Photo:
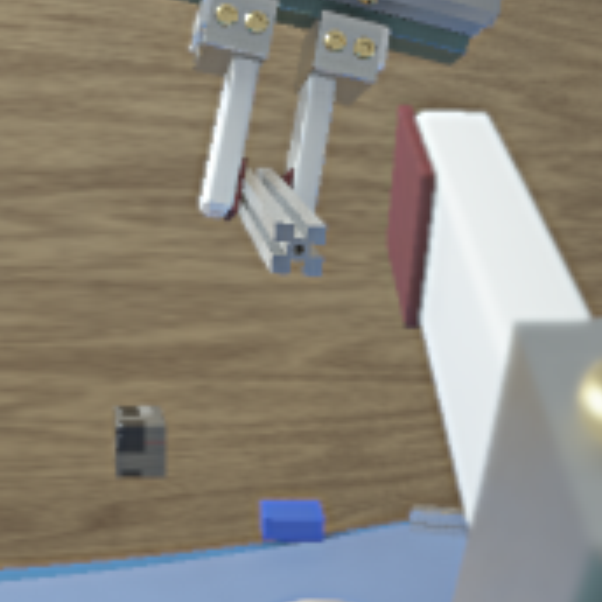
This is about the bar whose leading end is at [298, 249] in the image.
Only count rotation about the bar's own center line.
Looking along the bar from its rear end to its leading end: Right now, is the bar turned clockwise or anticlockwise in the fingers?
clockwise
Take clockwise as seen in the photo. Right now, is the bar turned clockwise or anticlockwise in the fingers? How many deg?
anticlockwise, 8°
